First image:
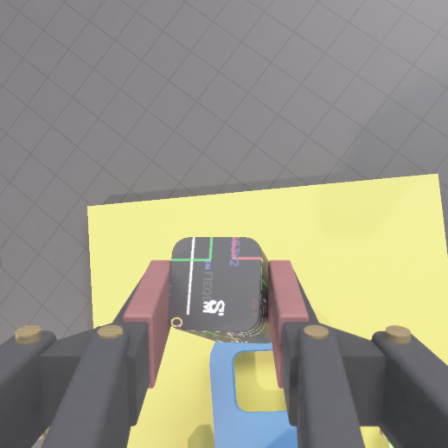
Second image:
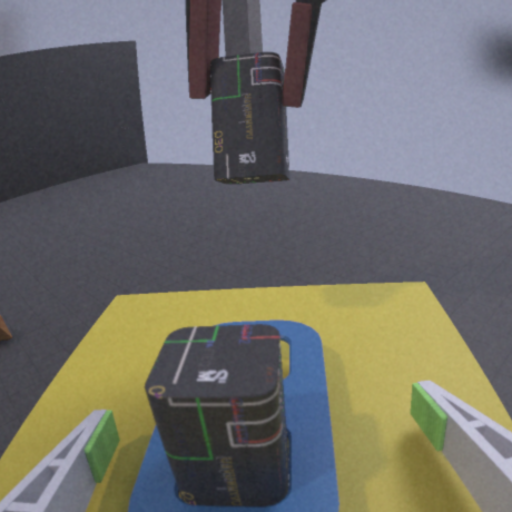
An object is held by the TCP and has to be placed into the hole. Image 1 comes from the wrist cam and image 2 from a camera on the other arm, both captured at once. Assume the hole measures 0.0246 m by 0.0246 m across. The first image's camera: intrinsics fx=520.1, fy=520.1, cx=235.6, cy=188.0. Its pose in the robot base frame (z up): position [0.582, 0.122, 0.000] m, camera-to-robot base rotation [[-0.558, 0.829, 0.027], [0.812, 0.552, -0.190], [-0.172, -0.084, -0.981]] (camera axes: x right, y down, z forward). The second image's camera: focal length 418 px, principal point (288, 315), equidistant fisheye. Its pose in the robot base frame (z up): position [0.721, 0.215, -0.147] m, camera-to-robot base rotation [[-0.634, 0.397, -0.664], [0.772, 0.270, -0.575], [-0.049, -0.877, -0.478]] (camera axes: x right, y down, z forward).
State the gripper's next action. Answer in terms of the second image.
Swing the object's rear end 15° closer to the camera, pivoting on its leading end. Twist it 5° counterclockwise, as seen from its rear end. Move the object 7 mm left and 37 mm closer to the camera. Then push it straight in.
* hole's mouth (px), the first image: (263, 381)
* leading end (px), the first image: (243, 305)
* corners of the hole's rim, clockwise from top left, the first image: (232, 352), (290, 350), (296, 412), (236, 413)
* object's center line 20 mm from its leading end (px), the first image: (231, 296)
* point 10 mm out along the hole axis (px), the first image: (260, 389)
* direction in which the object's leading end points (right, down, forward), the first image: [0.19, 0.34, 0.92]
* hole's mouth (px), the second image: (249, 356)
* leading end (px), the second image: (253, 180)
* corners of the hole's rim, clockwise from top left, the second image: (217, 337), (289, 335), (289, 379), (204, 381)
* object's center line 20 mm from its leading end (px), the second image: (251, 124)
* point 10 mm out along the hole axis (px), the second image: (246, 329)
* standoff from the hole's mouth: 48 mm
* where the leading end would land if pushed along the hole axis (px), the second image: (263, 302)
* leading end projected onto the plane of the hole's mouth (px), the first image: (261, 289)
